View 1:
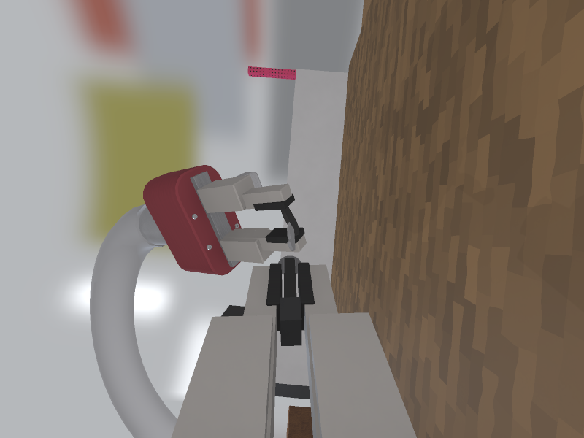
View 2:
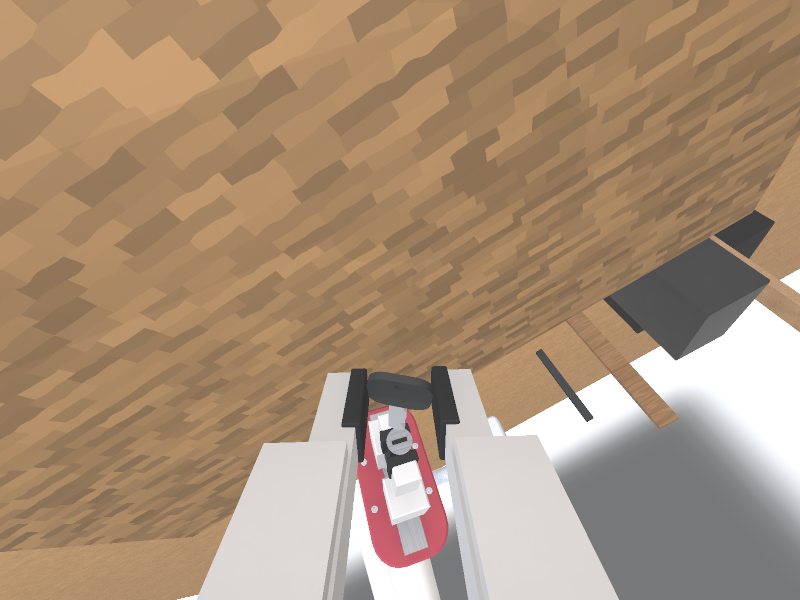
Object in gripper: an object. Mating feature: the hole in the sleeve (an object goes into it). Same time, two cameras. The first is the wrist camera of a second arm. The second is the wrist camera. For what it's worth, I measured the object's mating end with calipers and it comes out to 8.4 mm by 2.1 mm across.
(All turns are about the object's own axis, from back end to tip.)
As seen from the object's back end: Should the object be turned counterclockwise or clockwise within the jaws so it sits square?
Counterclockwise
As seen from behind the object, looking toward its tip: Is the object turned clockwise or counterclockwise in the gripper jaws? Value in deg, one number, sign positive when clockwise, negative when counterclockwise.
+12
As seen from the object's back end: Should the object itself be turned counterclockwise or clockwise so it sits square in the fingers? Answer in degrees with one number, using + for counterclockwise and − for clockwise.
+12
